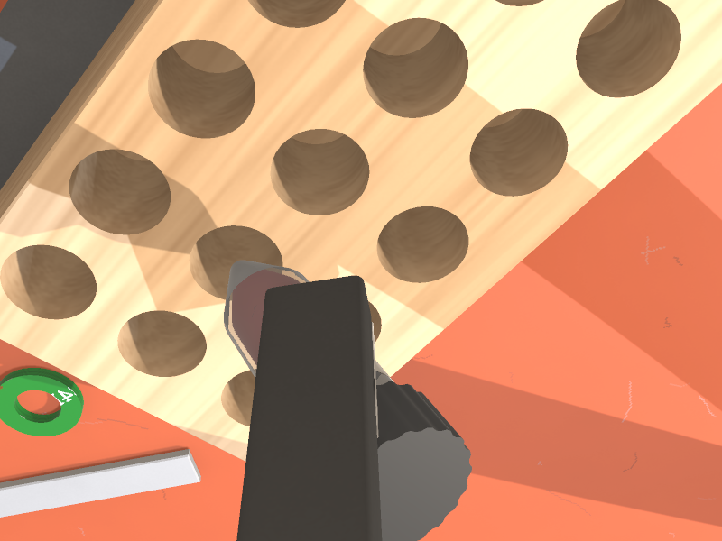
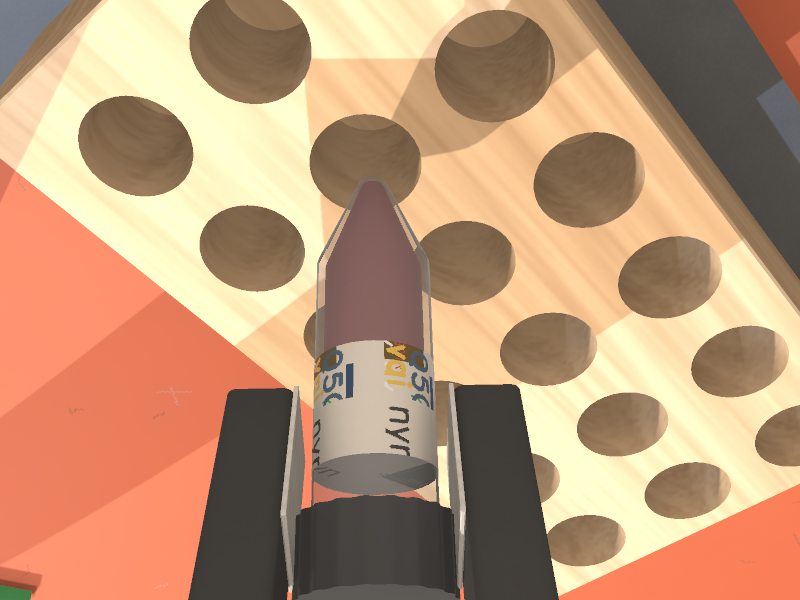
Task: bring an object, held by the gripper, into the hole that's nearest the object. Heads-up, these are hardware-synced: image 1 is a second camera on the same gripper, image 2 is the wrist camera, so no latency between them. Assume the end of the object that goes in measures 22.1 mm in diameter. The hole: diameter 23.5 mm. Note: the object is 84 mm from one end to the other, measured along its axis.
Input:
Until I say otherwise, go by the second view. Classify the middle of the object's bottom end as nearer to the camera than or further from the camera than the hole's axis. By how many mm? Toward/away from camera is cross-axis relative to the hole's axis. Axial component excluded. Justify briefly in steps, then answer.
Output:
The second view: tip at [372, 184], hole at [365, 165]
The first view: tip at [240, 269], hole at [236, 264]
Let g be the gap along the axis, d the offset away from the second view's camera, and s the offset to the right in the second view
s ≈ 1.6 mm
In the second view it looks 3.9 mm out along the axis: 0.5 g + 0.87 d - 0.01 s = 3.9
In the first view it looks 1.2 mm out along the axis: 0.58 g - 0.21 d - 0.79 s = 1.2
Solving: g = 4.9 mm, d = 1.7 mm
Final answer: 1.7 mm further
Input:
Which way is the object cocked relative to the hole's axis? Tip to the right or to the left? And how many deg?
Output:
2° left
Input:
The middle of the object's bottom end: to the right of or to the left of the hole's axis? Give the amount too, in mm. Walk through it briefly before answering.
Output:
Tip at [372, 184], hole at [365, 165]
Gap along the axis ≈ 4.9 mm
Pushed straight in, it lands at [373, 172]
Its miss has a component of 7.8 px to the right
Scale that way ≈ 4.77 px/mm
Offset = 7.8 / 4.77 = 1.6 mm
Final answer: 1.6 mm right
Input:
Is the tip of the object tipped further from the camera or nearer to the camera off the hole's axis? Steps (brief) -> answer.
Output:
If it were straight, the object would be seen about 31° from end-on
It's seen about 54° from end-on
Its back end leans 54 - 31 = 23° further from the camera, so its tip points nearer to the camera
Final answer: Nearer
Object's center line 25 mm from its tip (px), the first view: [277, 320]
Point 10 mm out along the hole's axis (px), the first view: [234, 288]
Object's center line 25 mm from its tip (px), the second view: [373, 289]
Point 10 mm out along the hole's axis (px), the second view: [364, 190]
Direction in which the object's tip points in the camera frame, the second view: [-0.02, -0.87, 0.49]
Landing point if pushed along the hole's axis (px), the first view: [241, 258]
